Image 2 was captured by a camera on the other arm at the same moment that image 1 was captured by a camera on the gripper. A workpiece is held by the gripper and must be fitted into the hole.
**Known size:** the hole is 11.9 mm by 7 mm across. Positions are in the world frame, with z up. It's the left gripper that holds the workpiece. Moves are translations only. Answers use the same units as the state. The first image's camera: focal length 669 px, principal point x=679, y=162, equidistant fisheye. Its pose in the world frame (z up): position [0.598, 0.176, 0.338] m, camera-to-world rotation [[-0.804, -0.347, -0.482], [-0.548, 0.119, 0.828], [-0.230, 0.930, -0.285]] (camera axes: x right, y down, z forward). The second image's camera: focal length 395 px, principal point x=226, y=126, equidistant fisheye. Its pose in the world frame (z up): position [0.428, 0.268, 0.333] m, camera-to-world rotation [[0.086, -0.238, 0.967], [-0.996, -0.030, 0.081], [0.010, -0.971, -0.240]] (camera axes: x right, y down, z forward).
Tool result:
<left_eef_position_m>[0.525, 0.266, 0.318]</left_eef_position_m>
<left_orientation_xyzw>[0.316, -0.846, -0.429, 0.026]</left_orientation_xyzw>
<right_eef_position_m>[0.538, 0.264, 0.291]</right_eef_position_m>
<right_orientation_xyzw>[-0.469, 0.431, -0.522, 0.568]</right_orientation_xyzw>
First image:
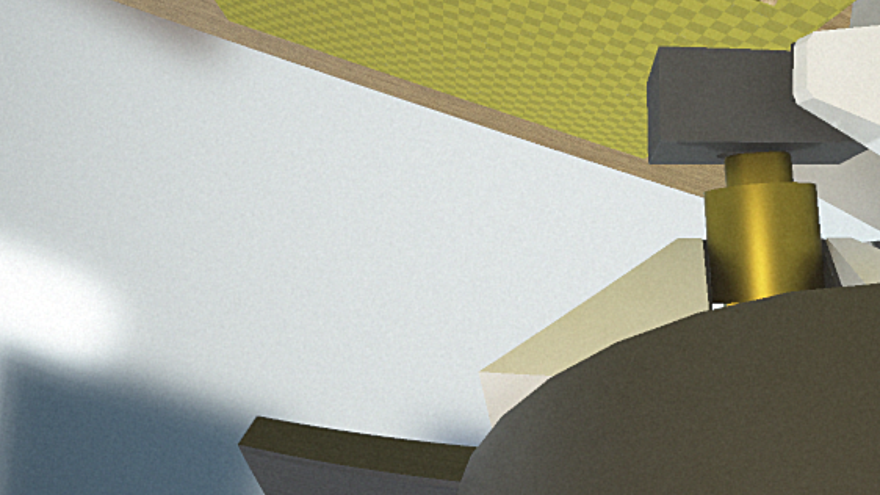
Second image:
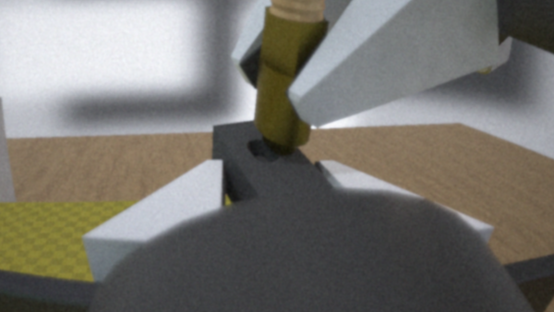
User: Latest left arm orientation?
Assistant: [0.316, -0.846, -0.429, 0.026]
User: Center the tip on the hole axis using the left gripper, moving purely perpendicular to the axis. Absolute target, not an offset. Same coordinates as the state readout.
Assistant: [0.523, 0.270, 0.318]
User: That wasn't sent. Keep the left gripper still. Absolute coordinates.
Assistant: [0.525, 0.266, 0.318]
